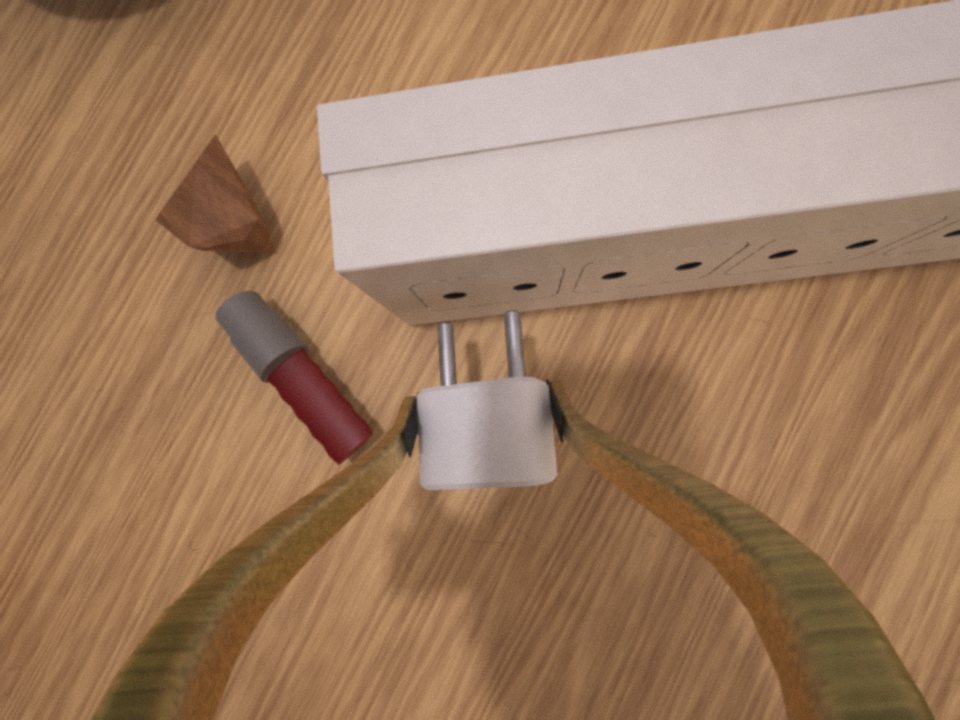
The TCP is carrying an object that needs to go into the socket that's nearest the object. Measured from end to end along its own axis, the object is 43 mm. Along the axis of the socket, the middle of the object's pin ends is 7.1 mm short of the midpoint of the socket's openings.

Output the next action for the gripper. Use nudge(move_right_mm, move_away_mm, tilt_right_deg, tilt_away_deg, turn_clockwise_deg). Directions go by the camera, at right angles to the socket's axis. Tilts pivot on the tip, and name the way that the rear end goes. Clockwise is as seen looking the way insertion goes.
nudge(3.9, 1.0, 2, 5, 16)

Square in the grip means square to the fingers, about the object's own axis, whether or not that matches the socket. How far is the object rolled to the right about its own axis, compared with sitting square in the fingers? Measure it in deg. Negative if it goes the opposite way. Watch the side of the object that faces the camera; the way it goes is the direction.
-18

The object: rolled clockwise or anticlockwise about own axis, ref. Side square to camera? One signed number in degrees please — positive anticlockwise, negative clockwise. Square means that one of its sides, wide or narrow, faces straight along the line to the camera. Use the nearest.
21
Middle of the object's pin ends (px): (477, 318)
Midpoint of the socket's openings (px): (489, 291)
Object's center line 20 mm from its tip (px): (482, 393)
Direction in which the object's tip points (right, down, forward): [-0.07, -0.98, 0.19]
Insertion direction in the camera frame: [-0.10, -0.99, 0.12]
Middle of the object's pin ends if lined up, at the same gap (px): (492, 317)
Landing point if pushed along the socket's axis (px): (475, 292)
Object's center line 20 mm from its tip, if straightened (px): (485, 393)
